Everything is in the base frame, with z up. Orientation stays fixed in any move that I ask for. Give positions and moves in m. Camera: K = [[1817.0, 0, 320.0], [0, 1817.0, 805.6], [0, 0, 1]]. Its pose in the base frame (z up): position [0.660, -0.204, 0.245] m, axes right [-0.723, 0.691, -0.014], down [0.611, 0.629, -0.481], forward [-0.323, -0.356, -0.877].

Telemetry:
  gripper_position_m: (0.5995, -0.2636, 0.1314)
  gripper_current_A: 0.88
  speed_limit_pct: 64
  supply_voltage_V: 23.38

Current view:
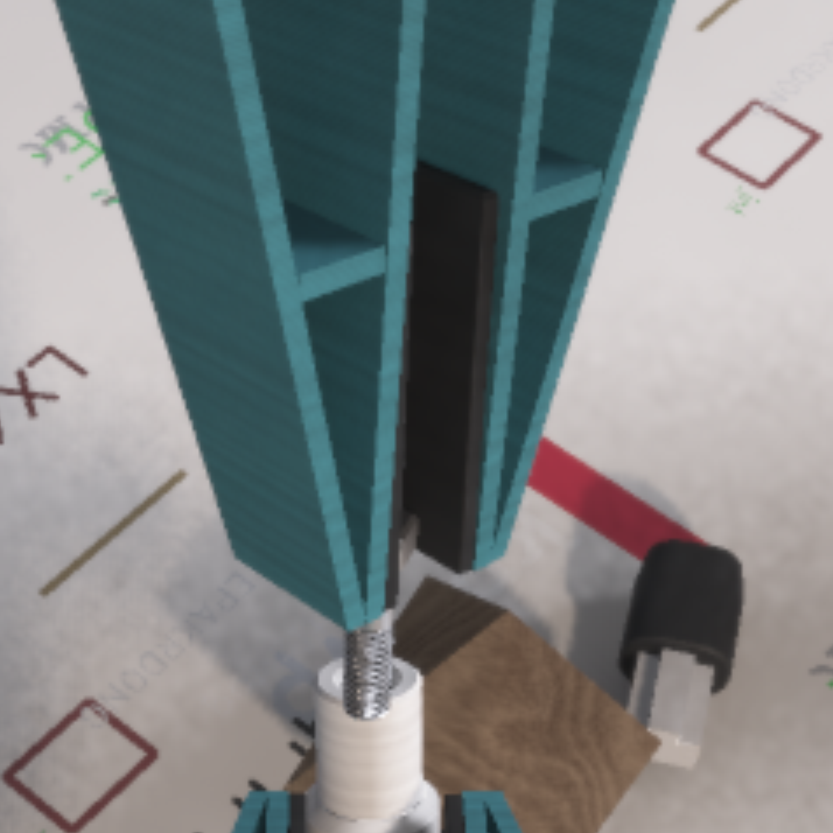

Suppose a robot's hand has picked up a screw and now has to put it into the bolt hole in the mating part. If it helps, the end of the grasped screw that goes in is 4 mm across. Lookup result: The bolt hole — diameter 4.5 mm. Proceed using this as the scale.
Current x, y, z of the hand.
(0.5995, -0.2636, 0.1314)
